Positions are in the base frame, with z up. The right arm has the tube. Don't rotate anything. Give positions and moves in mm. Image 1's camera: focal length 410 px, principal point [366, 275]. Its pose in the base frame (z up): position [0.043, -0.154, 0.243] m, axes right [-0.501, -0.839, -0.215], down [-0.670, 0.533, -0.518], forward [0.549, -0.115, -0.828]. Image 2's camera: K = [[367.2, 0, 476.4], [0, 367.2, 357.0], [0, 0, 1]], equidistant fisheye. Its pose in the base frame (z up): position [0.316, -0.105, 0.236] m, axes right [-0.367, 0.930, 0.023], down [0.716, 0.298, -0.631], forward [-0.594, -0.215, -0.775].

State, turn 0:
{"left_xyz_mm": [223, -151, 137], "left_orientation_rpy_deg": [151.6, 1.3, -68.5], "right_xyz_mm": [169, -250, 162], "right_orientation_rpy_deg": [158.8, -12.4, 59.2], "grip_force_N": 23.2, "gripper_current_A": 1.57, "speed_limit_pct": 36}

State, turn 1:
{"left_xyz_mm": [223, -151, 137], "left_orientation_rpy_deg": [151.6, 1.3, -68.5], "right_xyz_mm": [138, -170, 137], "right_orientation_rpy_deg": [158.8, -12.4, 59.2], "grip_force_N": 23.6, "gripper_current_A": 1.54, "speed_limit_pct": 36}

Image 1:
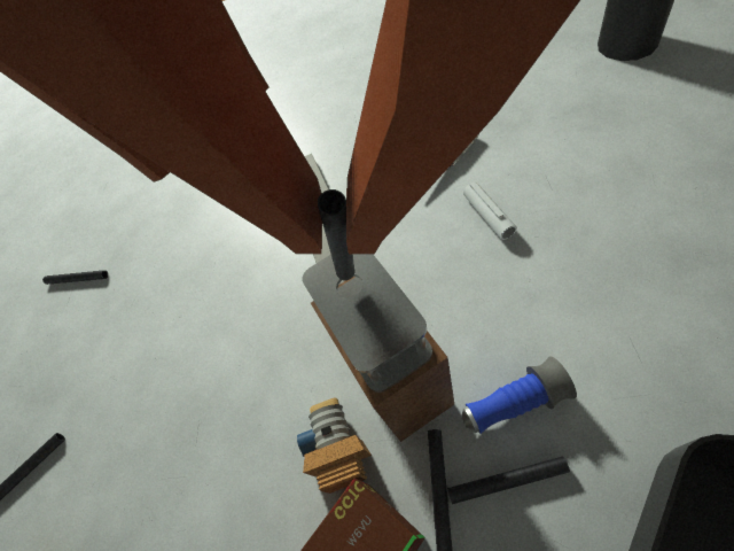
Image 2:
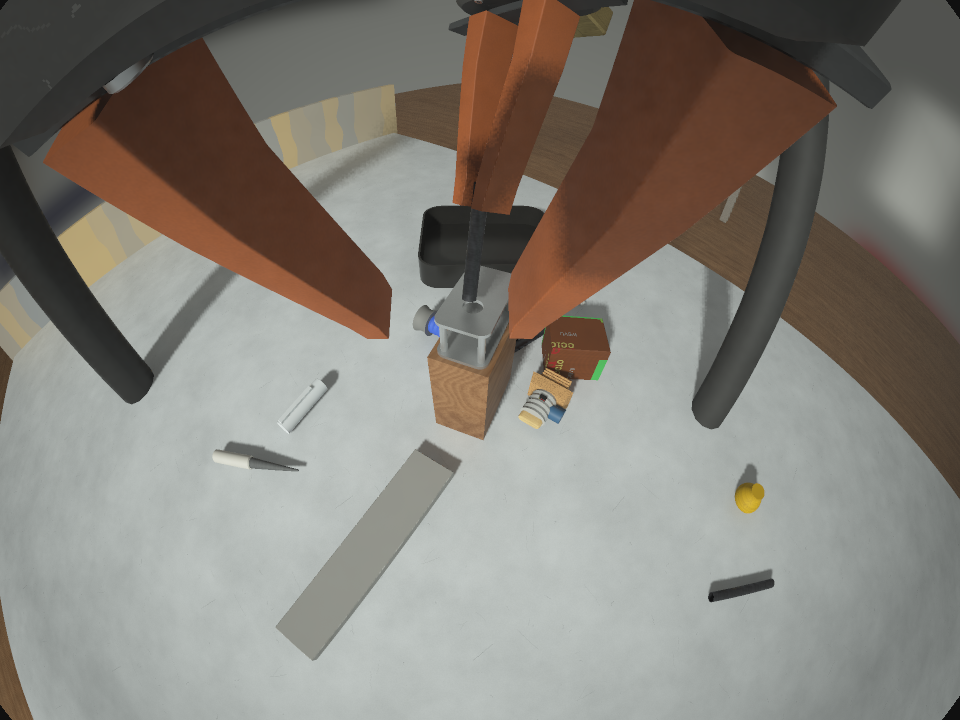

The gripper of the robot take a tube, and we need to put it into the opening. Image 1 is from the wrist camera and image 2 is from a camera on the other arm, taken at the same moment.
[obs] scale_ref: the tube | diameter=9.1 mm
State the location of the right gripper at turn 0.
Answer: [169, -250, 162]

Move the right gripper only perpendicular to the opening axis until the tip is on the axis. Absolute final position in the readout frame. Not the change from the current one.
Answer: [135, -168, 137]

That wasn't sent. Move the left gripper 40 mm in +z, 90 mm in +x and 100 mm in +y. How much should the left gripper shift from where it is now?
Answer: [90, 100, 40]

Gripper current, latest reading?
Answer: 1.54 A
